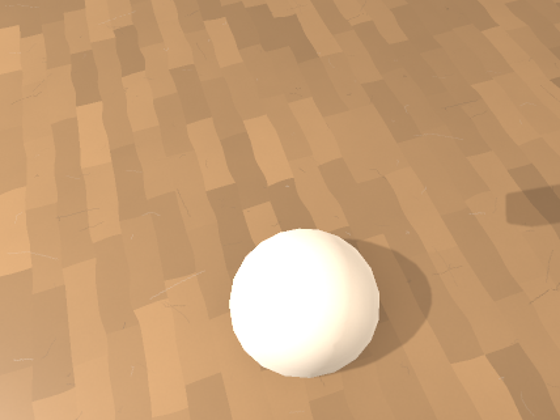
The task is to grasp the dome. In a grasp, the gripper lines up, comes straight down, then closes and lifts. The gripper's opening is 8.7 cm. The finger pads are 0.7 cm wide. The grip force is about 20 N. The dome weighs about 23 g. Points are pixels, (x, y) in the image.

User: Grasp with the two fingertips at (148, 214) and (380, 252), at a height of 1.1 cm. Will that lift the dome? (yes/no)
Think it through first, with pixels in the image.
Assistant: Way in: clear.
The fingers overlap it by 1.0 cm from their tips.
They only catch its edge, so the first finger pushes it aside.
Answer: no
